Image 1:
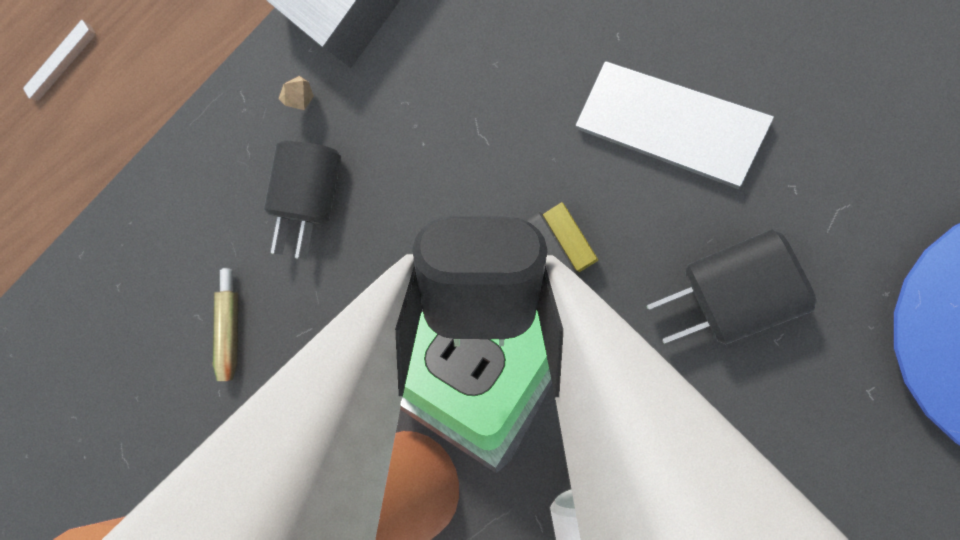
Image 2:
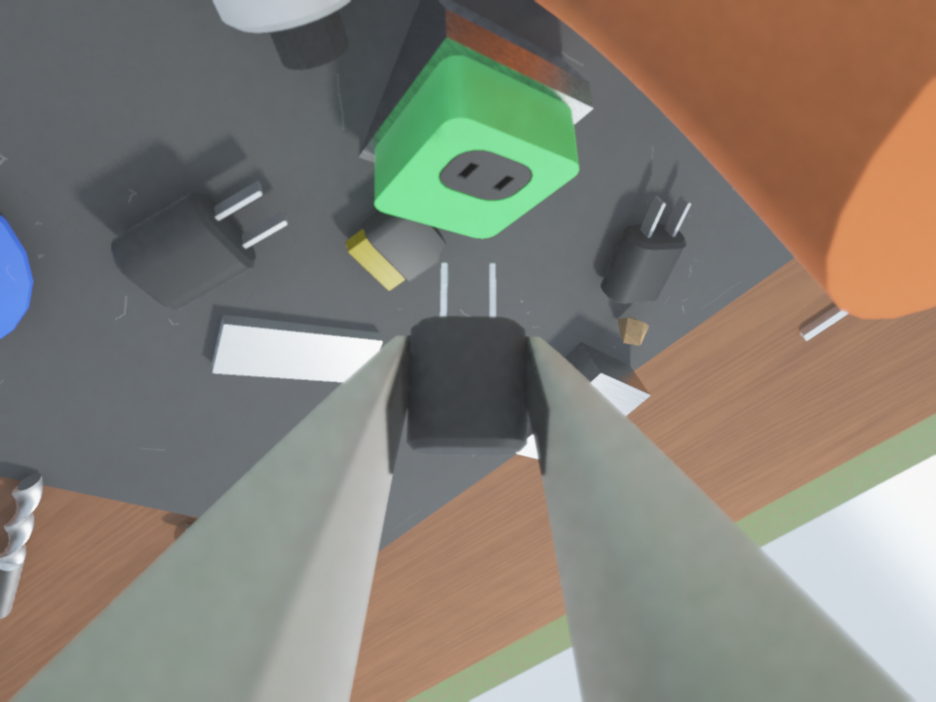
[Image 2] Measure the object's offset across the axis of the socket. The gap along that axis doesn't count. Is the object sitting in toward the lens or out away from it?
in

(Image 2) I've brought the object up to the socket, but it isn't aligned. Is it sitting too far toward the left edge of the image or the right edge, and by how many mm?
The left edge, 6.3 mm

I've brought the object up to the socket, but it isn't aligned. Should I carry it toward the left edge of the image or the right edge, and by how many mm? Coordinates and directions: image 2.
The right edge, 6.3 mm

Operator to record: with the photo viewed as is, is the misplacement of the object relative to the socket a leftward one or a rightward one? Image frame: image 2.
Leftward

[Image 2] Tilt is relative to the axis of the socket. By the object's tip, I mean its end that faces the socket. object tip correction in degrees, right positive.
-3

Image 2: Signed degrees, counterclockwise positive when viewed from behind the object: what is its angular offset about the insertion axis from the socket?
+33
